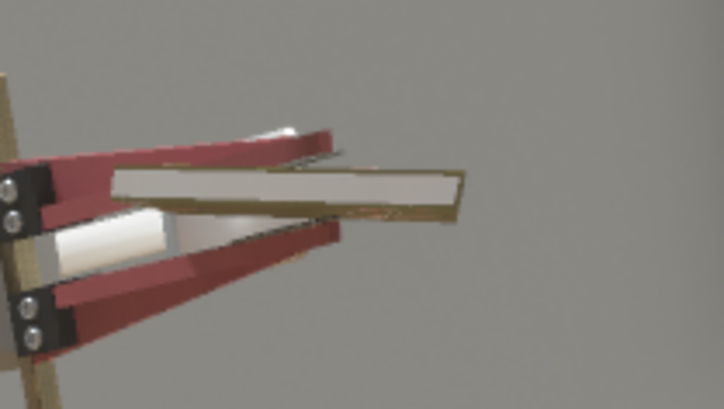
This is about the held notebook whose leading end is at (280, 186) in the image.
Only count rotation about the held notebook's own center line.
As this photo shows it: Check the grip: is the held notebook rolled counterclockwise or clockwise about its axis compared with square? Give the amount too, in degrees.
15.6° clockwise

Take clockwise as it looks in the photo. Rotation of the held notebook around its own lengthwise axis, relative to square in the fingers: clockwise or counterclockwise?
clockwise

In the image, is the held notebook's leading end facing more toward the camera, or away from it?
toward
